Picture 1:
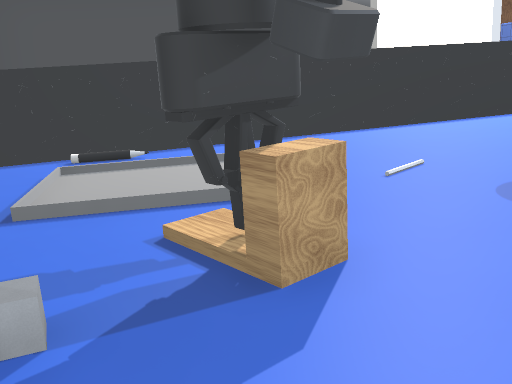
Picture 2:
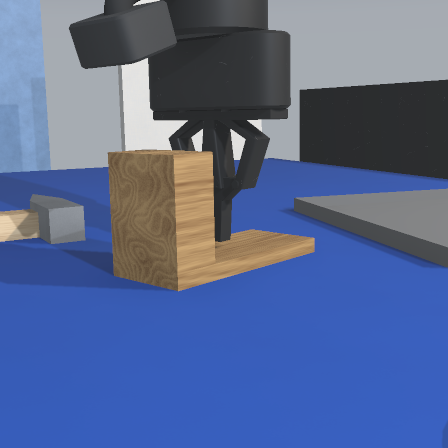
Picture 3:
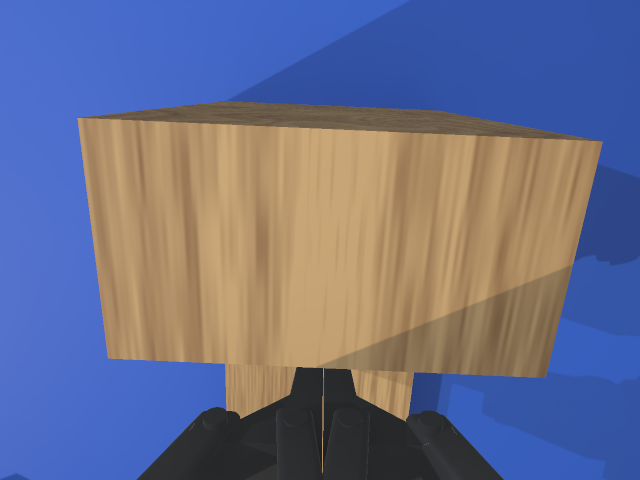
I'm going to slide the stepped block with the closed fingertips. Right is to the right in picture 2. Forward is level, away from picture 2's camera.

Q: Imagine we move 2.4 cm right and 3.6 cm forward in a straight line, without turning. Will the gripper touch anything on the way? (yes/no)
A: no
